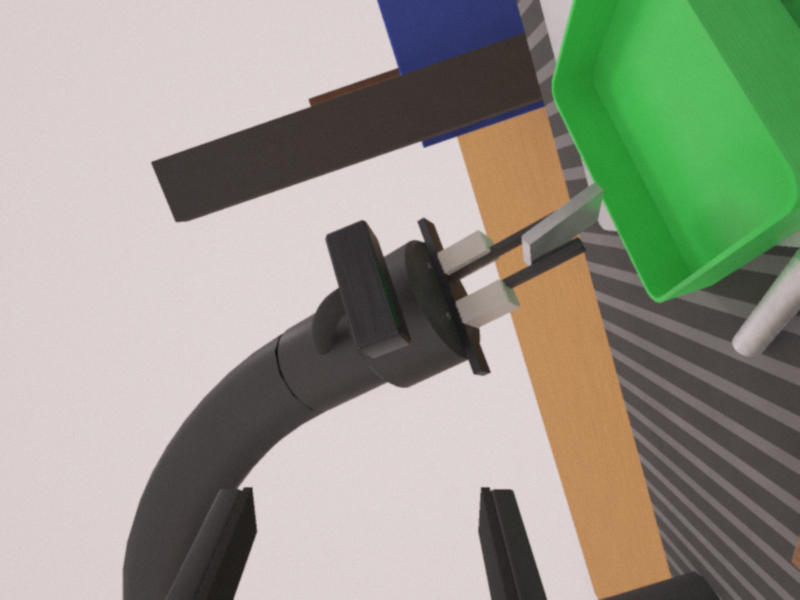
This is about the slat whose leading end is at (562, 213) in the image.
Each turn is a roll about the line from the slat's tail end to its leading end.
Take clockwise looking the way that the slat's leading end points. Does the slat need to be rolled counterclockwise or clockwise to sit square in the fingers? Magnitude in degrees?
counterclockwise, 16°
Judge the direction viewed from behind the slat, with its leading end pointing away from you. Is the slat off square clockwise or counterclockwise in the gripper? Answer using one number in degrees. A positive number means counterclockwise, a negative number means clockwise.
-16
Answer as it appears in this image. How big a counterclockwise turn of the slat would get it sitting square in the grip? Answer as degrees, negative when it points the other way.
-16
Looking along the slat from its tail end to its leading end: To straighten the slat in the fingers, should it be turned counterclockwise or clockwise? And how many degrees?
counterclockwise, 16°
